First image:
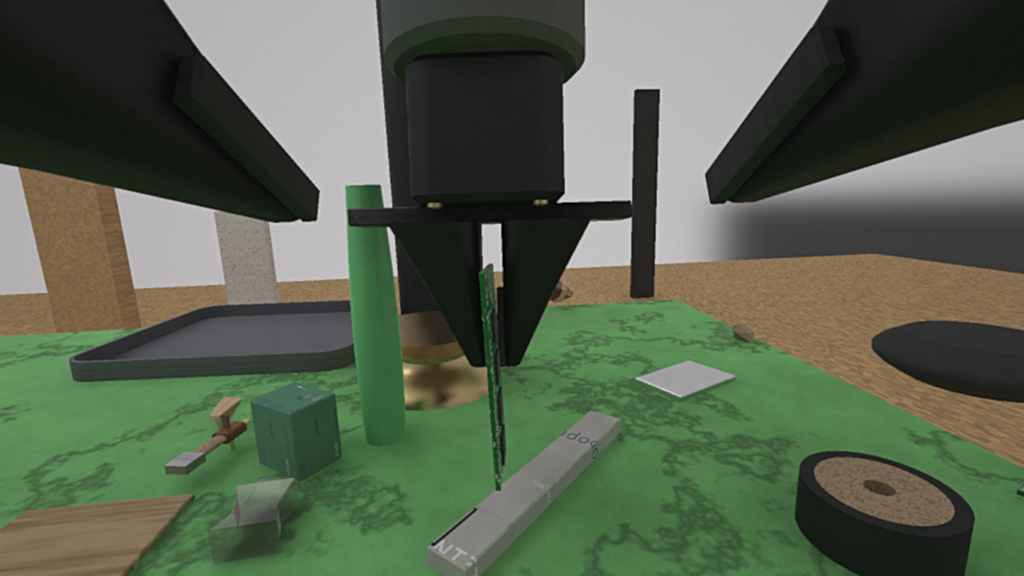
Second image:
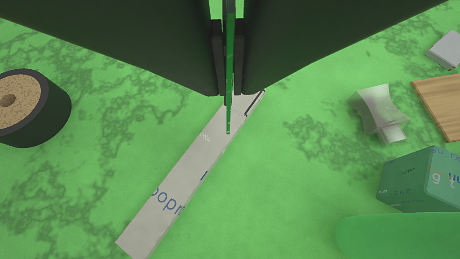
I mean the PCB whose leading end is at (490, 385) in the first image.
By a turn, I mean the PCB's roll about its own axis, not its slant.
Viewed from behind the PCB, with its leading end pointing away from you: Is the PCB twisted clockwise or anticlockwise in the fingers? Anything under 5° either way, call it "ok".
ok

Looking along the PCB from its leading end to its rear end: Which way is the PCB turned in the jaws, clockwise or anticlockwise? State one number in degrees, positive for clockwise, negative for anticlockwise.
-2

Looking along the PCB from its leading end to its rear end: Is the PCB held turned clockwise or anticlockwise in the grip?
anticlockwise
